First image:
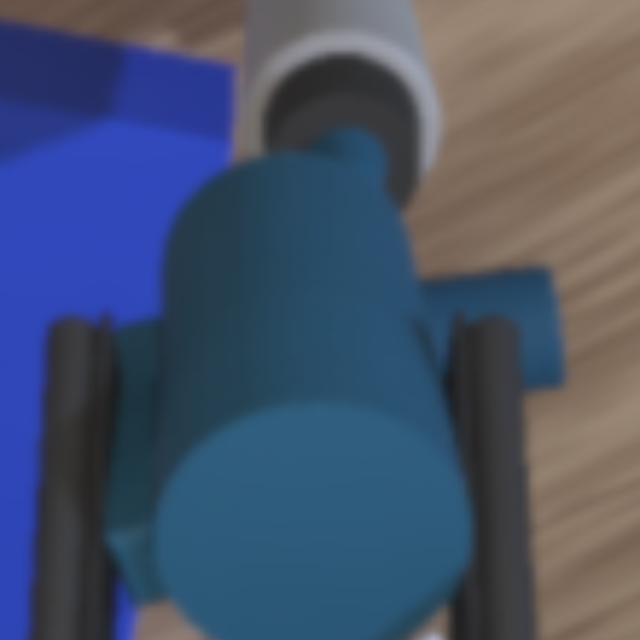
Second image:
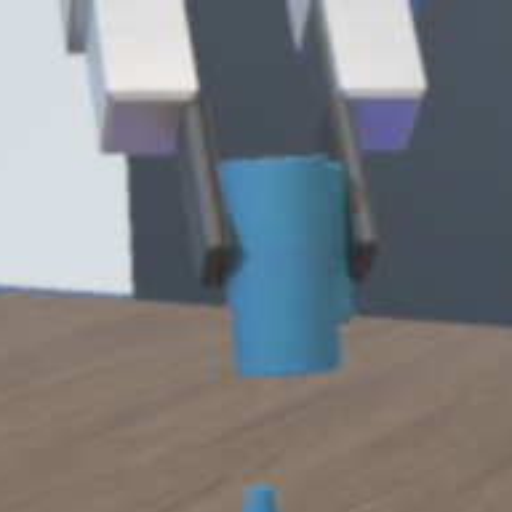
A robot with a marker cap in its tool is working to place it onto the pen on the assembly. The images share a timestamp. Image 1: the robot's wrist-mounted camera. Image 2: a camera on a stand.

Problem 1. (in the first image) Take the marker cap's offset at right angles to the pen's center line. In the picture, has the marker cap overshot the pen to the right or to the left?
It has overshot to the left.
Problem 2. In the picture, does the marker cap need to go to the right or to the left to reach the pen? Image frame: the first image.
It needs to go to the right.
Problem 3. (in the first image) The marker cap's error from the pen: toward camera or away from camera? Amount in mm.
Toward camera, 2.1 mm.
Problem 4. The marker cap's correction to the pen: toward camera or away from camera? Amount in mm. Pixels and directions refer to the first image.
Away from camera, 2.1 mm.
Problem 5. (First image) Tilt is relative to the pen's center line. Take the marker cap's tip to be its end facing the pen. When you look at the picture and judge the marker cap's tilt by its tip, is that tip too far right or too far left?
The tip is too far left.
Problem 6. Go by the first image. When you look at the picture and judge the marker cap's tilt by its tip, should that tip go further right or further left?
The tip should go further right.
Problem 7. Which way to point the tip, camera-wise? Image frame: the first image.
Away from the camera.
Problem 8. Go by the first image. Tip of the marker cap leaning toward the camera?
Yes
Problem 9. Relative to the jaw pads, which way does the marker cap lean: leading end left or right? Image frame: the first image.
Left
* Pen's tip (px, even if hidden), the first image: (348, 194)
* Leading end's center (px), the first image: (286, 265)
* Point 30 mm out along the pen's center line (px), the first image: (366, 368)
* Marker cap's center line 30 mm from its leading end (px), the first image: (312, 534)
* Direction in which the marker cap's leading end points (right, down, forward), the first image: [-0.04, -0.45, 0.89]
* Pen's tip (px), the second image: (258, 488)
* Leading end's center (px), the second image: (288, 369)
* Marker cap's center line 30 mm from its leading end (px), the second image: (272, 163)
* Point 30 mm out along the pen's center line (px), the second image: (253, 290)
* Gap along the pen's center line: 18.3 mm
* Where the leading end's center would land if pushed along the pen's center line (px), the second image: (290, 489)
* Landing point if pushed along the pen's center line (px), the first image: (284, 170)
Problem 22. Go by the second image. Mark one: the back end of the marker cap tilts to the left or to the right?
left
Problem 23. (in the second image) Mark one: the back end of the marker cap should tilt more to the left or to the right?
right
